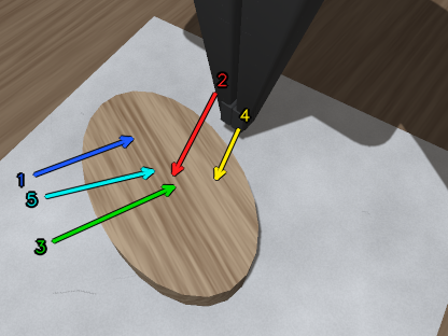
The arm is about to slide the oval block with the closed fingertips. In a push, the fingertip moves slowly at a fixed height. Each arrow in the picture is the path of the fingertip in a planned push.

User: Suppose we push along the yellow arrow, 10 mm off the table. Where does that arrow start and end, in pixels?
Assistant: From (238, 129) to (216, 178)

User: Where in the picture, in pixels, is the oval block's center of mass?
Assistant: (167, 189)

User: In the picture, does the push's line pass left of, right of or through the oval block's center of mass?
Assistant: Right of it

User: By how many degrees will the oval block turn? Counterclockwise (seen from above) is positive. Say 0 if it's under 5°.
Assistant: -9
